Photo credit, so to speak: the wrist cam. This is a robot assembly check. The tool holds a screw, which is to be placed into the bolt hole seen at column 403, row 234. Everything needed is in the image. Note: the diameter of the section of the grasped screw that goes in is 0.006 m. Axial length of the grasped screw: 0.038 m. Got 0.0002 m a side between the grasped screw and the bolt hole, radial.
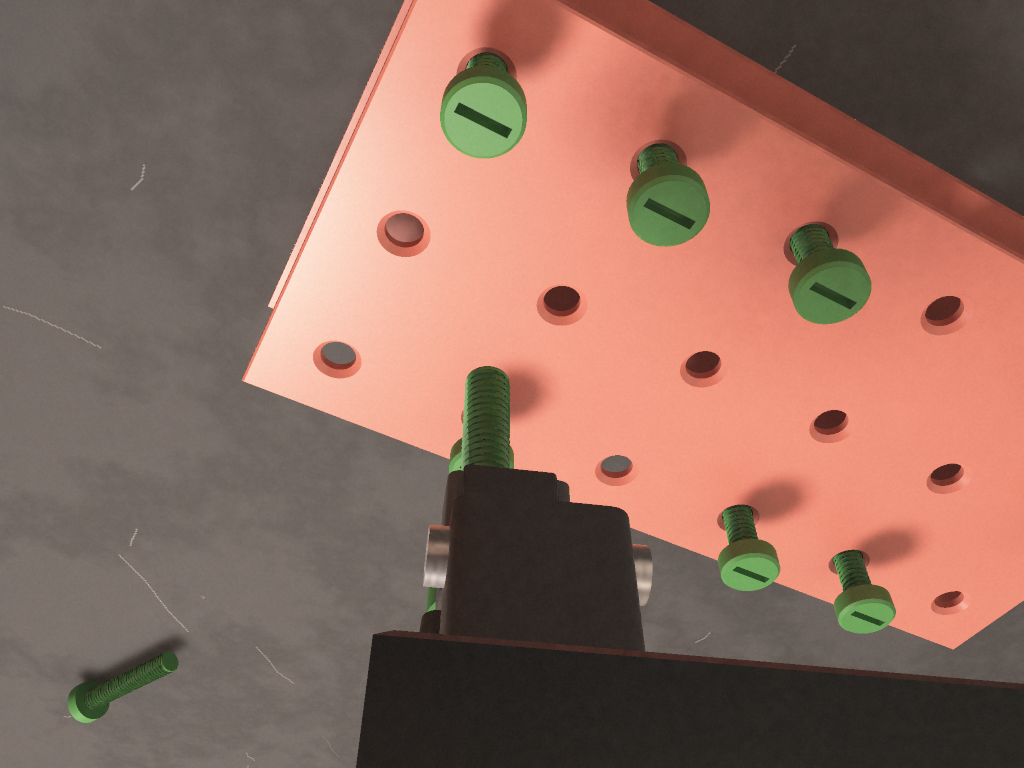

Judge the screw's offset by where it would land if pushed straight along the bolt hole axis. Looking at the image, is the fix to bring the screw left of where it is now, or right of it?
The fix is to bring it left.

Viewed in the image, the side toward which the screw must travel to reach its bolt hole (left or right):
Left

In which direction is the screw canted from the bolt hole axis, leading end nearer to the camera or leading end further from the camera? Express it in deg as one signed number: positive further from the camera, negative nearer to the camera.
-1.6

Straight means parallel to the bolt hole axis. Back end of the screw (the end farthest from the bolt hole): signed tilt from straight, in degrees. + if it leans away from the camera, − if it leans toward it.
1.6°

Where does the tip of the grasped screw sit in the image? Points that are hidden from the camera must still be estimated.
(487, 381)

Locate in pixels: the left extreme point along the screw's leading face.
(465, 379)

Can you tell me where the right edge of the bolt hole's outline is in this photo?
(423, 236)

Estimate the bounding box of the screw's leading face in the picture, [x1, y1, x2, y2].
[465, 365, 509, 397]

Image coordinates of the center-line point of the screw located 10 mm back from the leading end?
(486, 435)

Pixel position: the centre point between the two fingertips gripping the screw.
(492, 554)

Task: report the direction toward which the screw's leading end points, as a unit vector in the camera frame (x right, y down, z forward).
[0.00, -0.67, 0.75]

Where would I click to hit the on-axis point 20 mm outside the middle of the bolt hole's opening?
(390, 307)

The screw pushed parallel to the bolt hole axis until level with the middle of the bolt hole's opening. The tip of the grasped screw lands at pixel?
(494, 242)

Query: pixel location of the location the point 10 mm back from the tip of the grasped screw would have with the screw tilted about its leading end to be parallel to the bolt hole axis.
(485, 433)

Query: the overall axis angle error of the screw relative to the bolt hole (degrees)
1.8°
